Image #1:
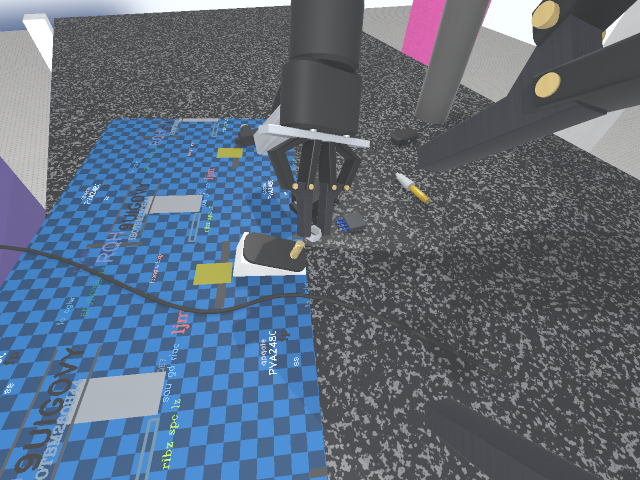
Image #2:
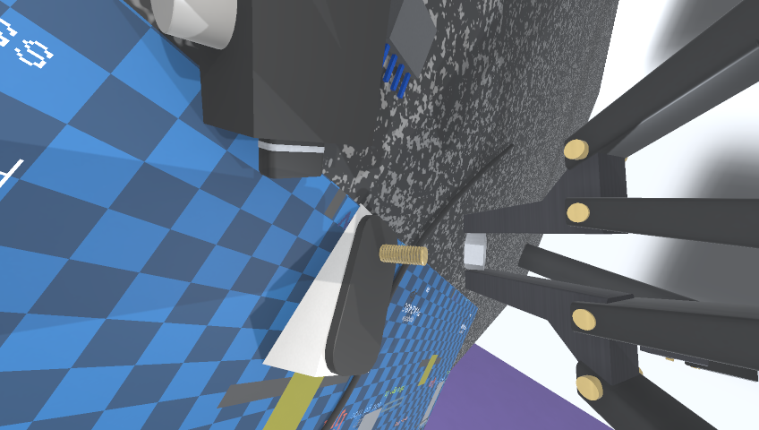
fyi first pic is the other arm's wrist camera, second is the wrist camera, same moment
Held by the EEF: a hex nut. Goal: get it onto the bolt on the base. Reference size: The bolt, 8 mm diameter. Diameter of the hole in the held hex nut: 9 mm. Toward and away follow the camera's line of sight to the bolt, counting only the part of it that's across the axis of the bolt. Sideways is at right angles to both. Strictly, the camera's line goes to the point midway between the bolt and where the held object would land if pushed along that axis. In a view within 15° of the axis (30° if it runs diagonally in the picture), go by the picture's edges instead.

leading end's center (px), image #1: (311, 235)
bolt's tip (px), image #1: (300, 243)
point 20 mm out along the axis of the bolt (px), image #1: (308, 229)
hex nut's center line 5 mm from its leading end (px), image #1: (313, 232)
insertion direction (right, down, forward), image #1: [-0.40, 0.62, 0.67]
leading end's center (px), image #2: (466, 250)
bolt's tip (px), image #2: (425, 256)
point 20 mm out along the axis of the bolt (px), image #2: (477, 260)
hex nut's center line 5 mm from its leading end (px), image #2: (479, 251)
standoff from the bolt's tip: 15 mm
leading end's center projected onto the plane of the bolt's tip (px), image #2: (428, 248)
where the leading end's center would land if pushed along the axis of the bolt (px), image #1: (305, 246)

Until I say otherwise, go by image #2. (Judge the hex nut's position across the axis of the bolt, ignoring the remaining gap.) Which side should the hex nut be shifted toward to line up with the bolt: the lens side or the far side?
the lens side

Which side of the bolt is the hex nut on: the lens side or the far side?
the far side

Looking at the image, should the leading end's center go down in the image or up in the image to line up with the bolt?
down
